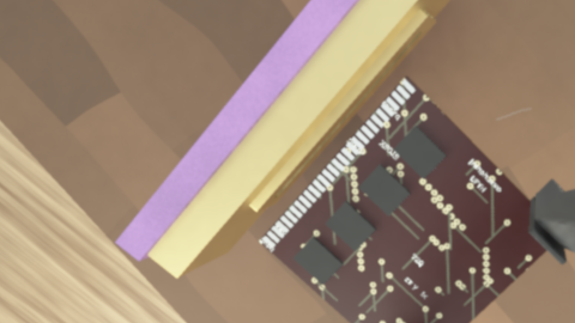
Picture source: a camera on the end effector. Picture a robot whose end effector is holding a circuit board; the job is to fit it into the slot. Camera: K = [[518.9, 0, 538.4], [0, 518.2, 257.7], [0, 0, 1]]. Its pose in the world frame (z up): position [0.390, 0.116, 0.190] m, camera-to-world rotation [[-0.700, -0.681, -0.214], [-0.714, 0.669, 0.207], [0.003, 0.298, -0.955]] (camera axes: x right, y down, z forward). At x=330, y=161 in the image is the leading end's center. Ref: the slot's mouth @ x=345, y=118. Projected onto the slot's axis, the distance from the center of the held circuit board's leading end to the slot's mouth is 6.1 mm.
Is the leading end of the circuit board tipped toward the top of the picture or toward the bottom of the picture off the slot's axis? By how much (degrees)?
1° up

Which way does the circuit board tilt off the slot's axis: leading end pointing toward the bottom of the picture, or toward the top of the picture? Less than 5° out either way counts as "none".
none

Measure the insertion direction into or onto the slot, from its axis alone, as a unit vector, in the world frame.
[1.00, 0.00, 0.00]

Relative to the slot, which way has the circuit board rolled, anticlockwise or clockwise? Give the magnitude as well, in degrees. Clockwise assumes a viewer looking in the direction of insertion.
0°

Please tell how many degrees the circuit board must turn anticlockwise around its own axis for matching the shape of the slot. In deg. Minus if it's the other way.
0

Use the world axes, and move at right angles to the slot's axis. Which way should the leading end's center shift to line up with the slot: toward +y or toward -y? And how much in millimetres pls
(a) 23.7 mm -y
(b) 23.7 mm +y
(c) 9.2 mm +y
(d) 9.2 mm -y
d

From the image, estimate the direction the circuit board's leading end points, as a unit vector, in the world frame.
[1.00, 0.00, -0.06]

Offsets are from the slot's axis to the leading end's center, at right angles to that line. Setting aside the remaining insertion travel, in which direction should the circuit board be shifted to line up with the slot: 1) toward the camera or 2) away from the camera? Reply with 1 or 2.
2

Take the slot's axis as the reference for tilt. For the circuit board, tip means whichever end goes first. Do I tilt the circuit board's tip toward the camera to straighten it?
Yes.

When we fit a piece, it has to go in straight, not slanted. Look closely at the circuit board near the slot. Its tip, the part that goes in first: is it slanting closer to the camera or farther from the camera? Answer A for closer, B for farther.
B

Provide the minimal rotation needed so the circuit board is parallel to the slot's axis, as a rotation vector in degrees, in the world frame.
[0, -3, 0]

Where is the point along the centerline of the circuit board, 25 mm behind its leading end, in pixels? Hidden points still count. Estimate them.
x=400, y=228

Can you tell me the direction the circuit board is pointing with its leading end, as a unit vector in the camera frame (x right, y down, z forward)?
[-0.70, -0.70, -0.16]

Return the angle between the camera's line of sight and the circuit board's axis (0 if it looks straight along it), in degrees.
77

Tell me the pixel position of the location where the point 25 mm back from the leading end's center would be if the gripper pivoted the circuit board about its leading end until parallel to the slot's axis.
x=401, y=227

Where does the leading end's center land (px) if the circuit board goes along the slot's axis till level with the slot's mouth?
x=311, y=145

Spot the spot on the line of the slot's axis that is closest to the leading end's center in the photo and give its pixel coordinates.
x=362, y=134
